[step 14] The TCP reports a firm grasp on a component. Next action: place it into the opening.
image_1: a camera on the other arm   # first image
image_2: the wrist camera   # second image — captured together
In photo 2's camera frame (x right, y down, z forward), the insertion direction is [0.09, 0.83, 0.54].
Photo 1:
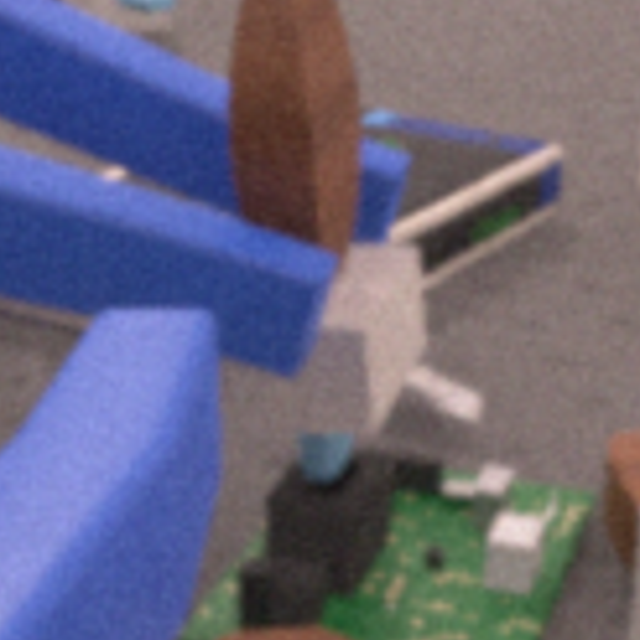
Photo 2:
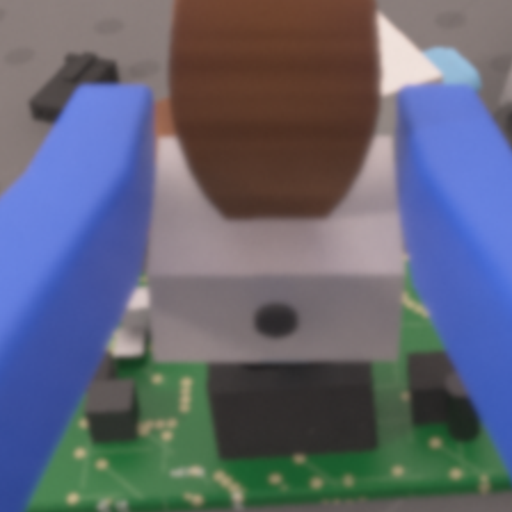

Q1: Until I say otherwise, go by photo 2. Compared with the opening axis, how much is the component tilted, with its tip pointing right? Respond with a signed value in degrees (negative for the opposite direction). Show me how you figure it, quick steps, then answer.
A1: Tip at (276,348)
50 mm back along its center line: (275,46)
If it were straight, that would be at (232,18)
The difference has a component of 38.1 px right
At about 9.38 px/mm, that's 38.1 / 9.38 = 4.1 mm
Its top leans asin(4.1 / 50) = 5° that way, so its tip points left
=> -5

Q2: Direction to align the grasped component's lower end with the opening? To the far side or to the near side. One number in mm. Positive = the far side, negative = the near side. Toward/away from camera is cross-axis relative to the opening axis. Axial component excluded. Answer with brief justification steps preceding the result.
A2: Photo 2: tip at (276,348), opening at (289,351)
Photo 1: tip at (329,460), opening at (332,476)
Let g be the gap along the axis, d the offset away from photo 2's camera, and s the offset to the right in photo 2
s ≈ -1.6 mm
In photo 2 it looks 0.5 mm out along the axis: 0.71 g + 0.71 d = 0.5
In photo 1 it looks -0.5 mm across the axis (right is positive): 0.99 d - 0.17 s = -0.5
Solving: g = 1.5 mm, d = -0.8 mm
=> 0.8

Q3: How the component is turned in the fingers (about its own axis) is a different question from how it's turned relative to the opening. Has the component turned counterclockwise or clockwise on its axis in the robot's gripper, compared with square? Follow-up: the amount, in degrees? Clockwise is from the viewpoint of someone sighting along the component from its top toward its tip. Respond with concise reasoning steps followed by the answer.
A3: Across its tip, its midline runs from (233,348) to (318,348)
Square in the fingers, that would run from (233,348) to (318,348)
So it's rolled about 0°
=> 0°

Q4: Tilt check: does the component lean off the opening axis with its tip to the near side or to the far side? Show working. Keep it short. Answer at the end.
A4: If it were straight, the component would be seen about 45° from end-on
It's seen about 39° from end-on
Its top leans 45 - 39 = 6° to the near side, so its tip points to the far side
=> Far side
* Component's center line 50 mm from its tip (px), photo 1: (295,118)
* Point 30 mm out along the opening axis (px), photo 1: (342,271)
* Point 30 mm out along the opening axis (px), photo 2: (266,169)
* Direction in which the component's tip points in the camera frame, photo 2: [0.00, 0.77, 0.63]
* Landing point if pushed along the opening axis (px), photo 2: (277,357)
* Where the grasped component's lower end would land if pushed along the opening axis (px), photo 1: (328,471)

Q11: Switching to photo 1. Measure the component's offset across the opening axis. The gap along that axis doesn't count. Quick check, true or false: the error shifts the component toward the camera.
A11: False

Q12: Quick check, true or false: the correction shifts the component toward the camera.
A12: True
